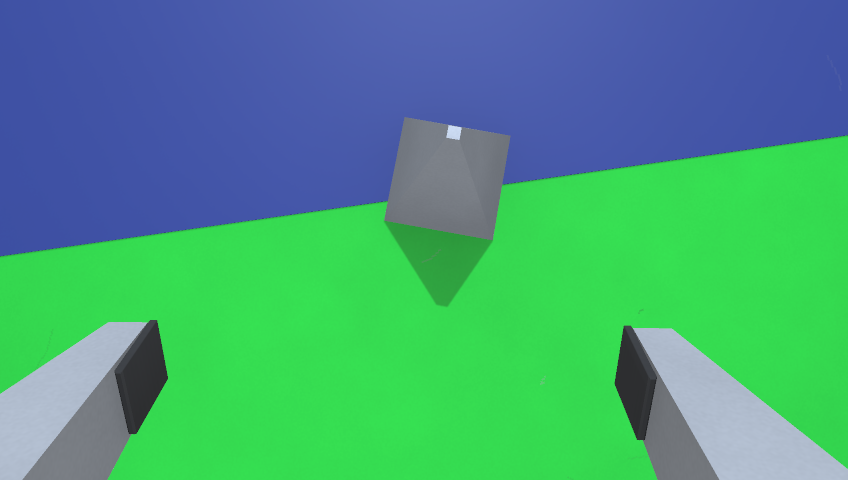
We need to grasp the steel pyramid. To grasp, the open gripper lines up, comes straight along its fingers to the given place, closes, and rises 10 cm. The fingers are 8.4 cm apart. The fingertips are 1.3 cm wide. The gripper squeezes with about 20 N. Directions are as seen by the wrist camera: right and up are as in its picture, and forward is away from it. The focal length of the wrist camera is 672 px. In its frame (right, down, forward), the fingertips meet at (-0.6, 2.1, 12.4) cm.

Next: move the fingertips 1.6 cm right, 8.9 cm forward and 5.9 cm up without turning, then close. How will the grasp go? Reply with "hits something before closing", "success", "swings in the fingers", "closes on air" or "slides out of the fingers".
success

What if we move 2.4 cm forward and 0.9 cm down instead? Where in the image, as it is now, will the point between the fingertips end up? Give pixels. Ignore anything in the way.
(396, 377)

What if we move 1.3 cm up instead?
(390, 280)

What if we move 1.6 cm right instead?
(475, 352)
